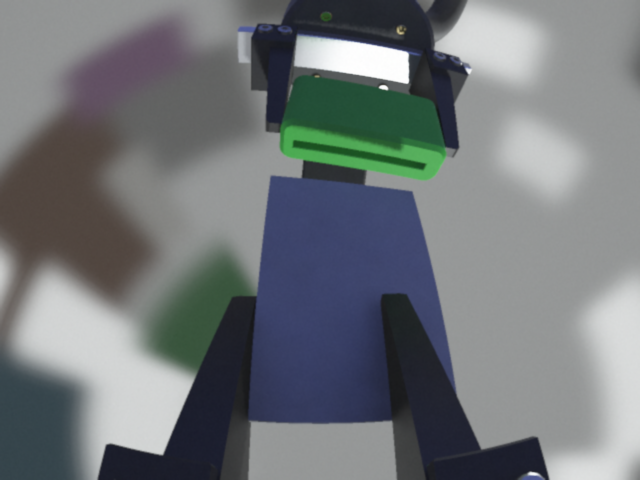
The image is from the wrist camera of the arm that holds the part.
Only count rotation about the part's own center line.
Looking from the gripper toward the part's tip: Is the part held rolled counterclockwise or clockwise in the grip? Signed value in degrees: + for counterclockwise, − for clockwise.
-9

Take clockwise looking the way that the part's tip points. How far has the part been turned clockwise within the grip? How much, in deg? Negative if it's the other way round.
9
